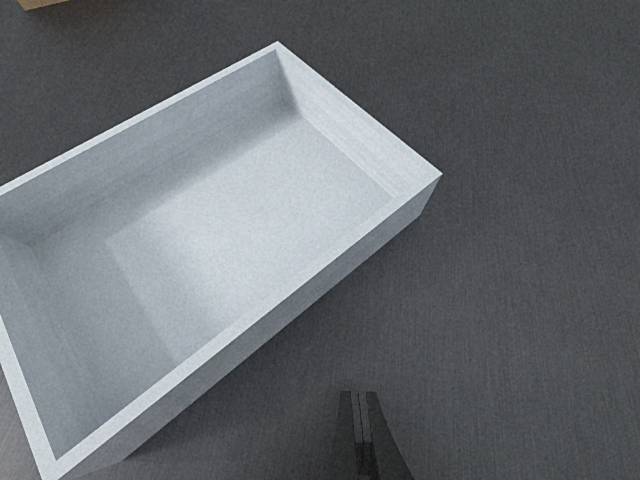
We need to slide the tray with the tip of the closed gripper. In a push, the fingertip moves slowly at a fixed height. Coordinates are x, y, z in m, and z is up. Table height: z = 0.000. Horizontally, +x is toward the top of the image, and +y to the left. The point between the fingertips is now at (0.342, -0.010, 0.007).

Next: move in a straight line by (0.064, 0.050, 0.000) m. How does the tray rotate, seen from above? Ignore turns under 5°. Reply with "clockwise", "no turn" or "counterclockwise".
no turn
